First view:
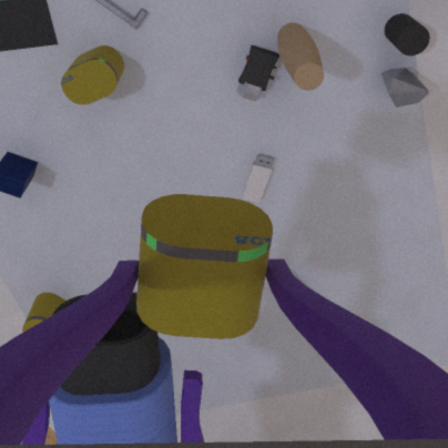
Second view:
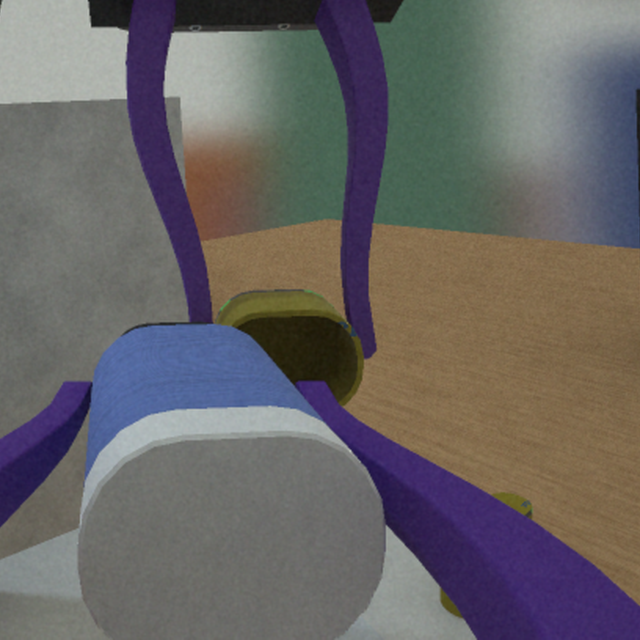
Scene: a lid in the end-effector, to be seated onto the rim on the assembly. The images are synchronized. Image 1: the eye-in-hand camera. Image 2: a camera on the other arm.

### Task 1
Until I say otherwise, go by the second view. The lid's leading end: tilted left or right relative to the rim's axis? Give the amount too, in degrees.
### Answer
Left, 7°

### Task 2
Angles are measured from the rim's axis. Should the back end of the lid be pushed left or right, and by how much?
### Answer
Left, 7°

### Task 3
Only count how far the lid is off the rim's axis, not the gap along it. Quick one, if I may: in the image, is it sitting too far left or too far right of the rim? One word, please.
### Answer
right

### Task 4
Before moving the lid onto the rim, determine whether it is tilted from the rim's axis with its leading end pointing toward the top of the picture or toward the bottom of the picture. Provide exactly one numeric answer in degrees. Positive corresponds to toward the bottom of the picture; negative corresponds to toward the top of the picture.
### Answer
0

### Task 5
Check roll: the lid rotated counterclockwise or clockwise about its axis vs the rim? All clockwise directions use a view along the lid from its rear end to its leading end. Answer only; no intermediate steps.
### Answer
Clockwise
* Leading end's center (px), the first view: (197, 304)
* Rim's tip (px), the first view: (103, 317)
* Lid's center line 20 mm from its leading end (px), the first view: (203, 255)
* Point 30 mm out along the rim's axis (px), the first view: (93, 243)
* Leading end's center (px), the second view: (289, 363)
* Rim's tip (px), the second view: (175, 367)
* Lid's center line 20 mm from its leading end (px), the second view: (281, 345)
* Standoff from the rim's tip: 2.7 mm
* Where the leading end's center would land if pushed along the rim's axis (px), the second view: (292, 365)
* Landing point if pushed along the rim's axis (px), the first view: (198, 310)
